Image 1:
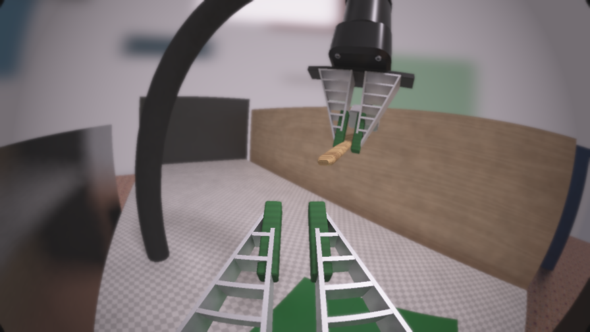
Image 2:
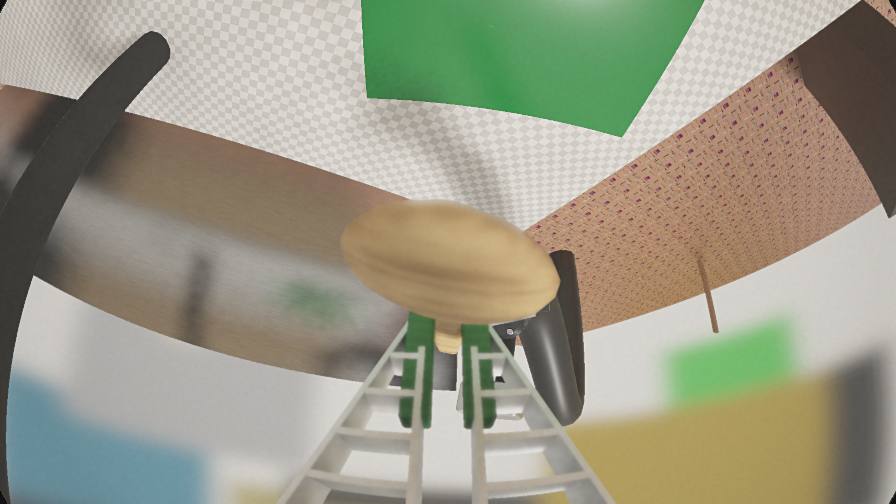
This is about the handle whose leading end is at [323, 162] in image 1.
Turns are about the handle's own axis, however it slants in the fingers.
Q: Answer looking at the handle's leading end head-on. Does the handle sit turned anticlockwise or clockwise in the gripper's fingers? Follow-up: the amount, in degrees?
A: Anticlockwise, 11°
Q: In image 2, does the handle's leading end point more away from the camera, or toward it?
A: Away
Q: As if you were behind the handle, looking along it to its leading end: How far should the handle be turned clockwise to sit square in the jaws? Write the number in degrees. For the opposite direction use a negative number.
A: -11
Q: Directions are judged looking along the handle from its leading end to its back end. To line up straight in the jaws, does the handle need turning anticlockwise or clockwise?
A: Clockwise
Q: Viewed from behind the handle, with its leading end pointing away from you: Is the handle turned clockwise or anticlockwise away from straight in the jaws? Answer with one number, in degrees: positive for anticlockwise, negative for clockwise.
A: -11
